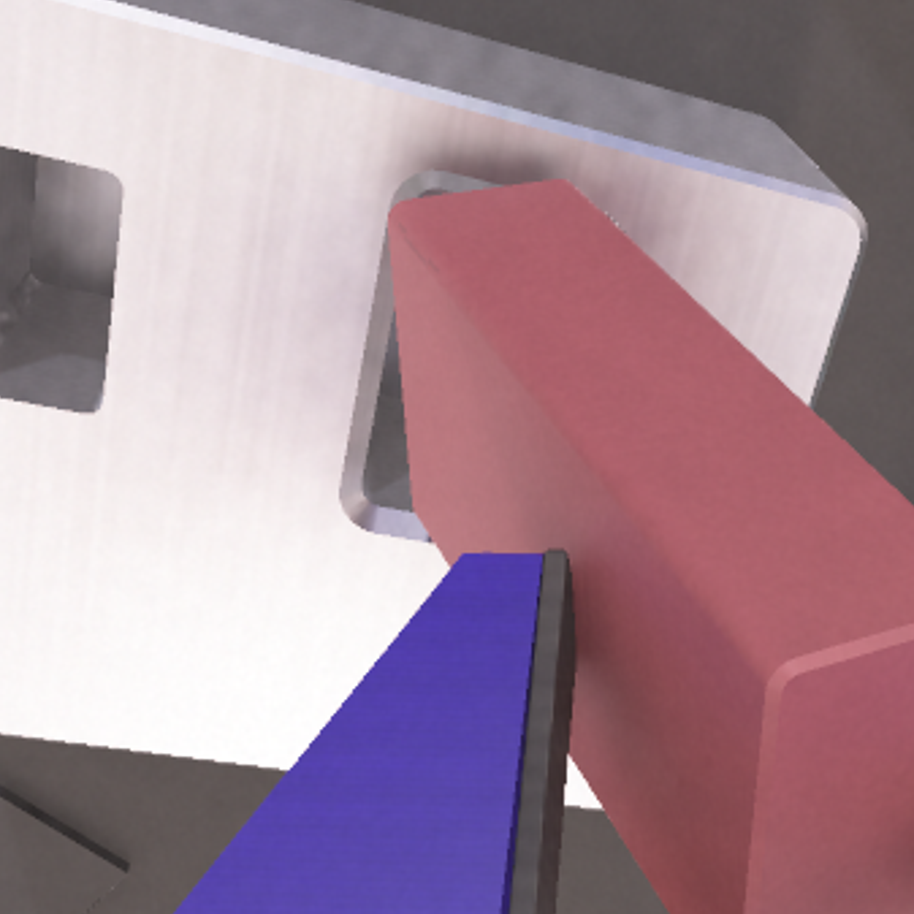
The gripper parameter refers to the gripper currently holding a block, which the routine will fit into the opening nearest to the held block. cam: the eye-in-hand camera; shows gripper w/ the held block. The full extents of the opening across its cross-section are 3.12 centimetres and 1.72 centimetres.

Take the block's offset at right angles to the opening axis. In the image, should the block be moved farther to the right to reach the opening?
No
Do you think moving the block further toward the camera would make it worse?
Yes
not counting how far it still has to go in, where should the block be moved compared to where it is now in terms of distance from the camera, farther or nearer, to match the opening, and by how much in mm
farther, 4.5 mm
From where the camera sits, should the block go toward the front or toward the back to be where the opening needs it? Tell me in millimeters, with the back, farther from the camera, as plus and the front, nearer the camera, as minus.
+4.5 mm
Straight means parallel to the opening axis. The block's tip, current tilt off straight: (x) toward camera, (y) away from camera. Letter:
x
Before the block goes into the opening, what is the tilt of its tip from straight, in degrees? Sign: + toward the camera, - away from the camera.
+9.9°
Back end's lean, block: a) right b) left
a
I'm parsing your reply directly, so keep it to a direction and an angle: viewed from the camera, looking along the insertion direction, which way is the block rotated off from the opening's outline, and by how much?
counterclockwise 15.9°
